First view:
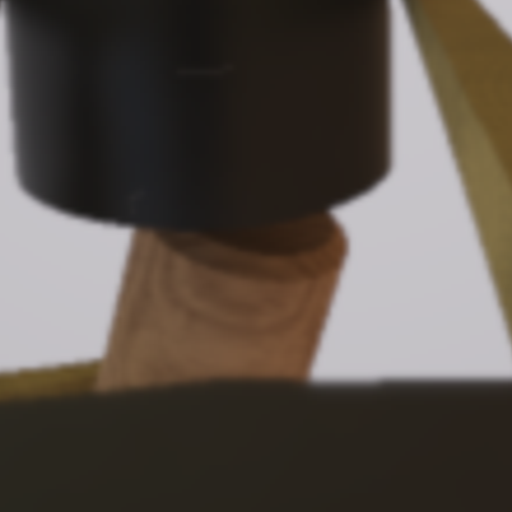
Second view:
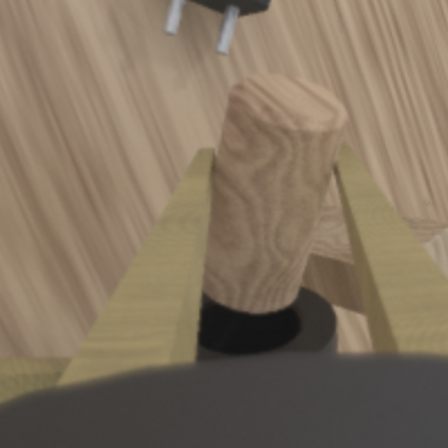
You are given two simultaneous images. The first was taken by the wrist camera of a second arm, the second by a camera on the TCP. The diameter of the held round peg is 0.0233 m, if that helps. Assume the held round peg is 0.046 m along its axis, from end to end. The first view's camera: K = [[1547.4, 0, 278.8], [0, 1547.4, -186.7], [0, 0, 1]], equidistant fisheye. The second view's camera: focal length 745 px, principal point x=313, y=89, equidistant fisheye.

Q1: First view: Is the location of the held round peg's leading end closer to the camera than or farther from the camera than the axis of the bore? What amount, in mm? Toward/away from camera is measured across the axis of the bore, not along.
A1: farther, 2.8 mm
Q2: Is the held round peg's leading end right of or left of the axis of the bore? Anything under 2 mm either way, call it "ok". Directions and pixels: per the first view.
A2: right
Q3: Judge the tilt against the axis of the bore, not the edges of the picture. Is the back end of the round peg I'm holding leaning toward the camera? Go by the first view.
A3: No.
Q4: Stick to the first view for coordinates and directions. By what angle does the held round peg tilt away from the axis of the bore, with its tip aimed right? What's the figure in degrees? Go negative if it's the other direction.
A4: 15
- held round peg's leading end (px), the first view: x=249, y=207
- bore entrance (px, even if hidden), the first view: x=203, y=162
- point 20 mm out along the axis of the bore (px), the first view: x=211, y=333
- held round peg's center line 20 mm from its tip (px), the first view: x=209, y=354
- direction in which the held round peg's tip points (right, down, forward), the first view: [0.23, -0.94, -0.24]
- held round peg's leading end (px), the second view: x=244, y=284
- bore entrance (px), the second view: x=245, y=322
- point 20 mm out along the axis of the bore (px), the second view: x=239, y=239
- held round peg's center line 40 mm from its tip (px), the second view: x=284, y=123
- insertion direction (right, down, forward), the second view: [0.03, 0.97, 0.24]
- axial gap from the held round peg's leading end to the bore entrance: 6.3 mm
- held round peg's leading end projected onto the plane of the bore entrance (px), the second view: x=246, y=309
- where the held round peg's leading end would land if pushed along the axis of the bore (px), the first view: x=247, y=152
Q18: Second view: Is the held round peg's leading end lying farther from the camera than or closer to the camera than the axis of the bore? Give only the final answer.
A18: farther
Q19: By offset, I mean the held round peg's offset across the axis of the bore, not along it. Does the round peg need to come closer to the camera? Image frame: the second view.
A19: Yes.
